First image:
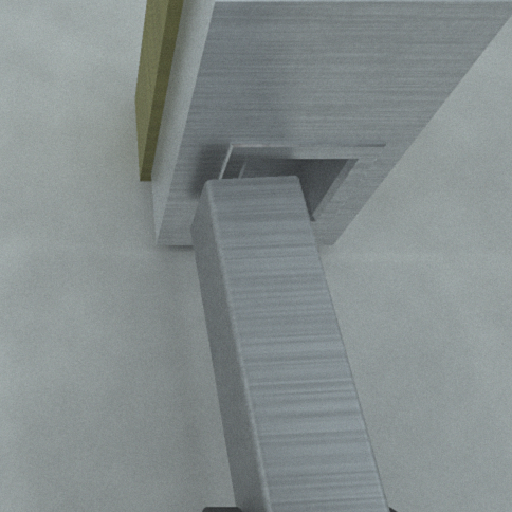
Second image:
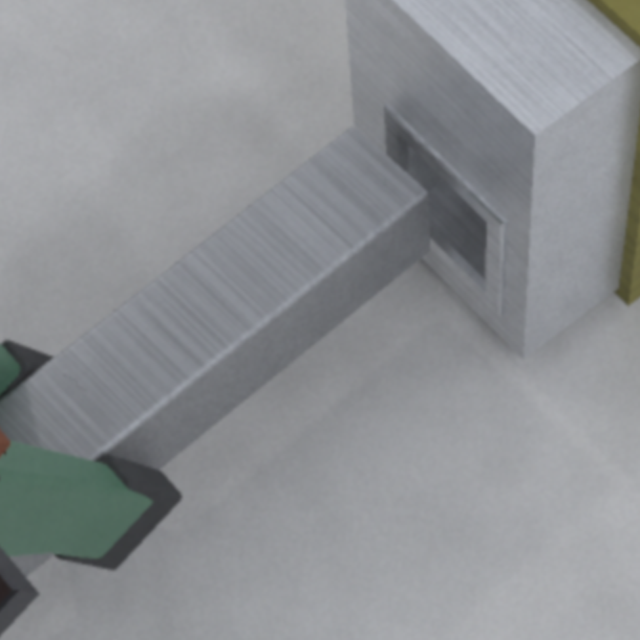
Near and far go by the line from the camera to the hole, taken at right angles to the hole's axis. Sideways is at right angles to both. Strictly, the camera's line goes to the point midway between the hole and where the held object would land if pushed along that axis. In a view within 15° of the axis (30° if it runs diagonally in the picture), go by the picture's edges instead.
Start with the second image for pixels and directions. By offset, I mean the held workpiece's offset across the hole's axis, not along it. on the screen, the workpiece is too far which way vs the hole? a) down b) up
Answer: b

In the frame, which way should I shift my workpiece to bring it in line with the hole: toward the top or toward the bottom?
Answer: bottom

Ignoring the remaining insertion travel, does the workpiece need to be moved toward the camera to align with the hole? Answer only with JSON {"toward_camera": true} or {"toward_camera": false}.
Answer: {"toward_camera": true}

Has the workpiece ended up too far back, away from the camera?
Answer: Yes

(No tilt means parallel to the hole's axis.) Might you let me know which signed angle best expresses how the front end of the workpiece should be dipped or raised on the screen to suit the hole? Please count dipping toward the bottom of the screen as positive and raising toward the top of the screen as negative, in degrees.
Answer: +3°

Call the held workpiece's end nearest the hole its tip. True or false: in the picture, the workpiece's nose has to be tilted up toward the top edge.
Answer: False

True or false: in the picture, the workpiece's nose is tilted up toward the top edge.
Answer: True
